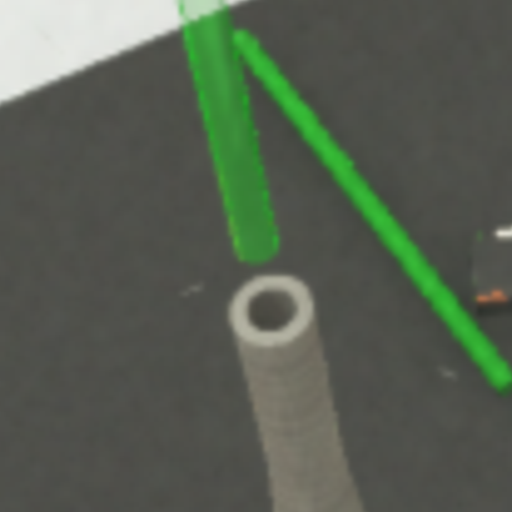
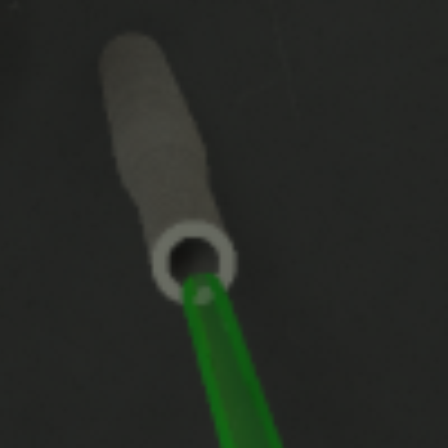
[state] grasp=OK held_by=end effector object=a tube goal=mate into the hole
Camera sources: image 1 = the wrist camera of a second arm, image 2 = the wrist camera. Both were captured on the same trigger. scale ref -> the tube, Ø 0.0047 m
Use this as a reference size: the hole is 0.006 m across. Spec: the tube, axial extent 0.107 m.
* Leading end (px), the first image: (257,245)
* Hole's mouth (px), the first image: (271,309)
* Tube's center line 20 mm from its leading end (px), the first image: (232,136)
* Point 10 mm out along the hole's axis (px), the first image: (260,261)
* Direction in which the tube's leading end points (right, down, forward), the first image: [0.03, 0.64, 0.77]
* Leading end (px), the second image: (203,294)
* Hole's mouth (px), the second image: (193,263)
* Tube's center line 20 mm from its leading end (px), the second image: (221,352)
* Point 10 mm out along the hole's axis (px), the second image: (201,286)
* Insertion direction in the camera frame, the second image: [0.01, 0.00, 1.00]
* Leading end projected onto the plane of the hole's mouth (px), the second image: (193,263)
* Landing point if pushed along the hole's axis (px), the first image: (271,309)
